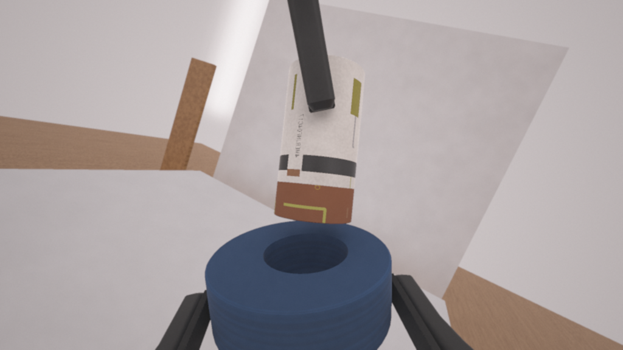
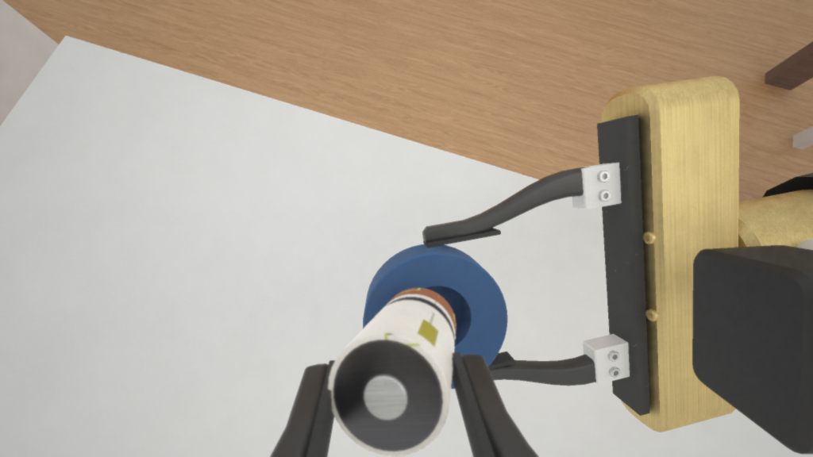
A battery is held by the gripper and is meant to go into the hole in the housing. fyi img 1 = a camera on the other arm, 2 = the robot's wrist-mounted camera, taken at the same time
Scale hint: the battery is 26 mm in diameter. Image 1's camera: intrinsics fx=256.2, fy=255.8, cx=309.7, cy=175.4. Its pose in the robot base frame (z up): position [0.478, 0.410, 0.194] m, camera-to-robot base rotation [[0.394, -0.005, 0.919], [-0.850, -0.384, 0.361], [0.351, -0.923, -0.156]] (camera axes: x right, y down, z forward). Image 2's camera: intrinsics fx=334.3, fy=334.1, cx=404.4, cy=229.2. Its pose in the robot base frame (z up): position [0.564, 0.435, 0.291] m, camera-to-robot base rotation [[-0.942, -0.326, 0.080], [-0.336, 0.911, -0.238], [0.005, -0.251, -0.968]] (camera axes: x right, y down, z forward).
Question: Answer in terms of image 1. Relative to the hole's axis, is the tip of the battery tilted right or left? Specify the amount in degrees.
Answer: Left, 9 deg

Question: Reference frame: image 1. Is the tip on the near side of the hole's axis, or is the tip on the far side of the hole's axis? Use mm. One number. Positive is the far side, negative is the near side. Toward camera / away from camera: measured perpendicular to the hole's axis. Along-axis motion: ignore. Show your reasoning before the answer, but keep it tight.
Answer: Image 1: tip at (312, 217), hole at (305, 250)
Image 2: tip at (419, 324), hole at (436, 319)
Let g be the gap along the axis, d the offset away from image 1's camera, and s the offset to the right in image 1
s ≈ 2.8 mm
In image 1 it looks 10.4 mm out along the axis: 0.9 g + 0.44 d - 0.01 s = 10.4
In image 2 it looks -6.5 mm across the axis (right is positive): -0.97 d + 0.23 s = -6.5
Solving: g = 8.0 mm, d = 7.4 mm
So: 7.4

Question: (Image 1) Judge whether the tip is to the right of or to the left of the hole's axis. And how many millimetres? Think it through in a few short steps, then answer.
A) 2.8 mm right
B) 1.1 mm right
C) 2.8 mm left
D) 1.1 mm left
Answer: Tip at (312, 217), hole at (305, 250)
Gap along the axis ≈ 8.0 mm
Pushed straight in, it lands at (313, 240)
Its miss has a component of 8.5 px right
Scale that way ≈ 3.04 px/mm
Offset = 8.5 / 3.04 = 2.8 mm
So: A

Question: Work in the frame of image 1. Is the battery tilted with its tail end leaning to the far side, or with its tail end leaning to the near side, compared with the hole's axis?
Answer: Far side

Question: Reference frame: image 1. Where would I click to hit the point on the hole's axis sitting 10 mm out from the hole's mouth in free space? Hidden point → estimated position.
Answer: (303, 220)

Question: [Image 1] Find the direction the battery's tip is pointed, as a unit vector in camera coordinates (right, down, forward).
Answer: [-0.10, 0.99, -0.04]

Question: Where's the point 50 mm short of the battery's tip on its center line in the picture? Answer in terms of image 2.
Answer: (386, 395)

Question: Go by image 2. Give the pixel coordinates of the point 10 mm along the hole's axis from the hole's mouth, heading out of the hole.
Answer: (441, 331)

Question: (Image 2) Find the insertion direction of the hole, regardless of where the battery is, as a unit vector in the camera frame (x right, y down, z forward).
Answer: [-0.05, -0.15, 0.99]

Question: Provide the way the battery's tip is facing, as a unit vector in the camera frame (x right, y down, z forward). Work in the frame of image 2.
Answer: [0.18, -0.02, 0.98]

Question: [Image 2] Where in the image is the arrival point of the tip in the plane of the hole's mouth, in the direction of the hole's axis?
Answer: (417, 314)

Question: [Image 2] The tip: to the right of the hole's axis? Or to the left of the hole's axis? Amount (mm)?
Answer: Left, 6.7 mm

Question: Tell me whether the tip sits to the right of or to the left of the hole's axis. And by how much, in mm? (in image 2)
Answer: Left, 6.7 mm
